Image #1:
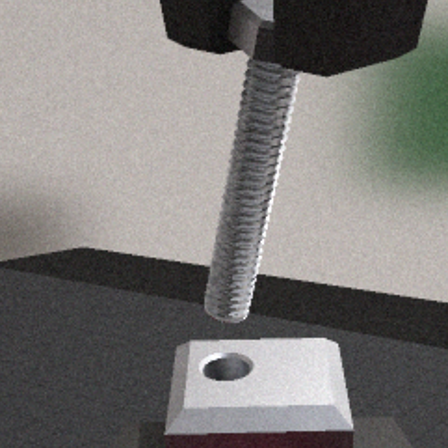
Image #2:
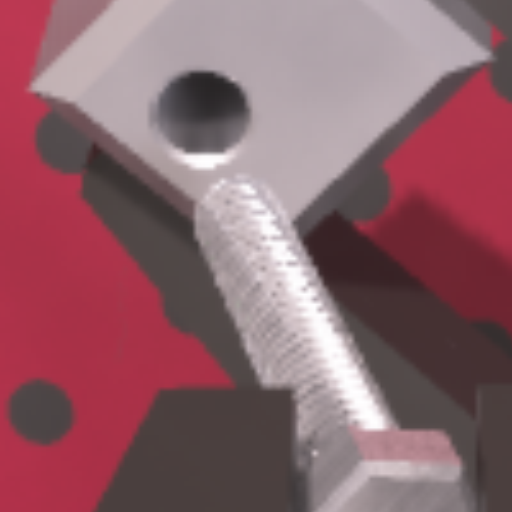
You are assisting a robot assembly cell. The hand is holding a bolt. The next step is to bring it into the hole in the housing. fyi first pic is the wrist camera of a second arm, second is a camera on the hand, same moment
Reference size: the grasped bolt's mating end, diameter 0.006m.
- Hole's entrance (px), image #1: (226, 366)
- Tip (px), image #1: (225, 309)
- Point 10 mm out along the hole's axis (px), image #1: (223, 301)
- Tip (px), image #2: (236, 216)
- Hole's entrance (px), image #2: (202, 117)
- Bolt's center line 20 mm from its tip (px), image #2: (308, 365)
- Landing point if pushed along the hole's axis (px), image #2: (243, 144)
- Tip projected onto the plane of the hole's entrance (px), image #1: (228, 379)
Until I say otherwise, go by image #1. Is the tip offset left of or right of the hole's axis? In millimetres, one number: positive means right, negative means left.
0
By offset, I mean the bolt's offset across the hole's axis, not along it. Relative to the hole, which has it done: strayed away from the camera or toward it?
toward
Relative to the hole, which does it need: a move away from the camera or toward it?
away
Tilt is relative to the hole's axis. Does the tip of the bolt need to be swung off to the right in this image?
Yes.
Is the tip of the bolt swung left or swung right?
It's swung left.
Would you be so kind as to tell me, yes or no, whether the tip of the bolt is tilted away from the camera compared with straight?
Yes
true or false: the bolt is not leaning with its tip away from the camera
false
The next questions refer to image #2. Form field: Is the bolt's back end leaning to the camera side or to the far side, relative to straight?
The back end leans 3.4° to the camera side.
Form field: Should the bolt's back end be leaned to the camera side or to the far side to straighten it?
The back end should be leaned 3.4° to the far side.
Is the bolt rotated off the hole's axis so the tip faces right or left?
Left
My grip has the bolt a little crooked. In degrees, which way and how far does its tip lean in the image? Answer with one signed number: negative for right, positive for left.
14.6°
